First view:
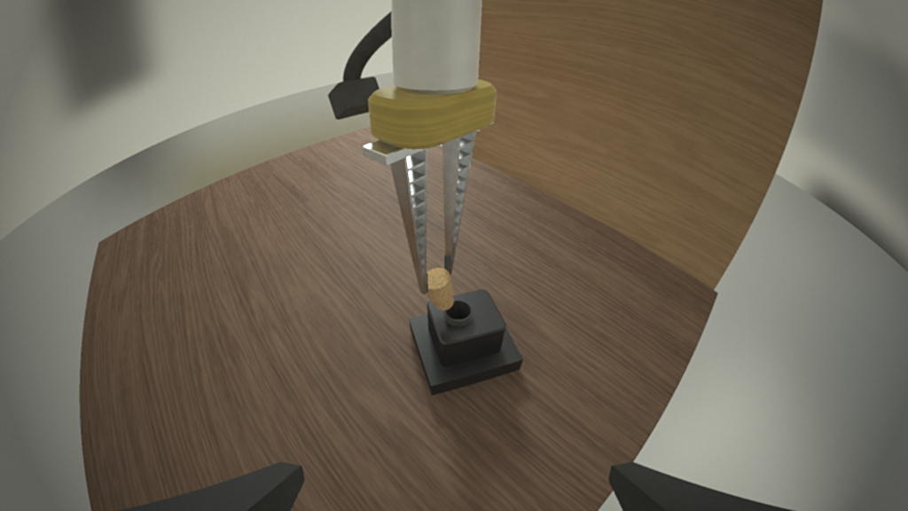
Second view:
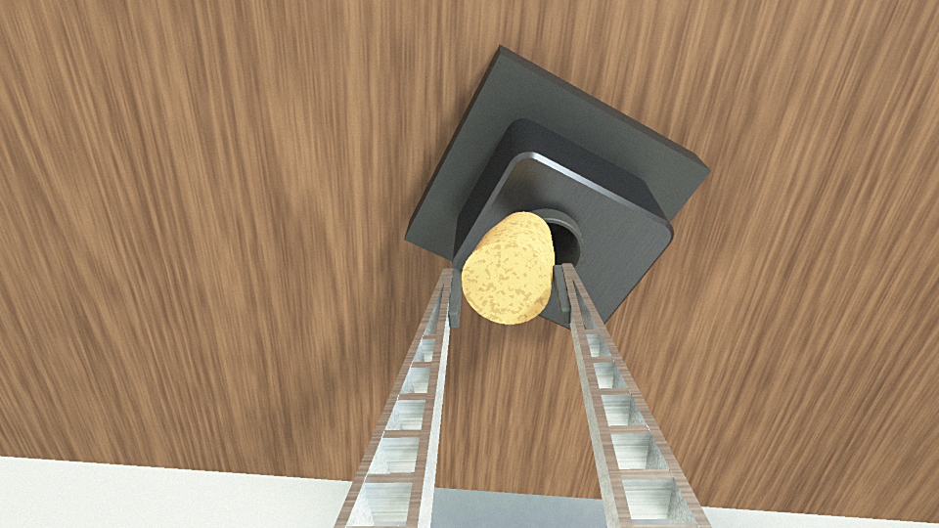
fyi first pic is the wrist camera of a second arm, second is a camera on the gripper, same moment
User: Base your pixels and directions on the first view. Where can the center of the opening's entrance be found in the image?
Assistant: [458, 310]
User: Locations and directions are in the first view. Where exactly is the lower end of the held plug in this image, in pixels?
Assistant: [444, 302]
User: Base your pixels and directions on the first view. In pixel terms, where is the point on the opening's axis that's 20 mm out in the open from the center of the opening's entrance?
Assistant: [459, 294]
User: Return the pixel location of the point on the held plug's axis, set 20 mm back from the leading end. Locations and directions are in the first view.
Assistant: [439, 288]
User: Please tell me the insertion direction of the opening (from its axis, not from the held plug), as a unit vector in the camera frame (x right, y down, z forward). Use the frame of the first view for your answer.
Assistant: [-0.03, 0.76, 0.65]
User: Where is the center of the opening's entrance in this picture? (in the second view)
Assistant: [545, 253]
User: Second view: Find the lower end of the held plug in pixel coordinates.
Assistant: [524, 237]
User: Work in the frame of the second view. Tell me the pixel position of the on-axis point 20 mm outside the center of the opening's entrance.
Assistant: [550, 286]
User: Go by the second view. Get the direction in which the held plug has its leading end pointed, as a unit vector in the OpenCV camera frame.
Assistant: [0.23, -0.41, 0.88]
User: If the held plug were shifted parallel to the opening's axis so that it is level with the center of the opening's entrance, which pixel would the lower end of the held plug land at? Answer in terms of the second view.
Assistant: [522, 225]
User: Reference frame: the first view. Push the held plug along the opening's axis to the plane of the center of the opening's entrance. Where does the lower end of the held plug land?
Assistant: [444, 308]
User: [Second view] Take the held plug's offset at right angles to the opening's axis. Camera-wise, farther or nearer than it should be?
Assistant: Nearer
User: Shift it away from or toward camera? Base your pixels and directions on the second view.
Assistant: Away
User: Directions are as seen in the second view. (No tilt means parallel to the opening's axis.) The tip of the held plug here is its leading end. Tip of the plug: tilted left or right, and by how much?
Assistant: Right by 10.1°
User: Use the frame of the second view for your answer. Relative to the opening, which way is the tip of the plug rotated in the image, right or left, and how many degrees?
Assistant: Right, 10.1 degrees
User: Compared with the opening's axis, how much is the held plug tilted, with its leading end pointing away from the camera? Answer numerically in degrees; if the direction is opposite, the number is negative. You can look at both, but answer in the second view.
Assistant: 7.7
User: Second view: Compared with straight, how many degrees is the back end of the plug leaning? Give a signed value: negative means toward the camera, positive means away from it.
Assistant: -7.7°
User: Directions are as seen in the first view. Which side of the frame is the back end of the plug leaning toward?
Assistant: Left
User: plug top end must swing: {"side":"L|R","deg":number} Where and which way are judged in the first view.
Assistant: {"side":"R","deg":11.9}
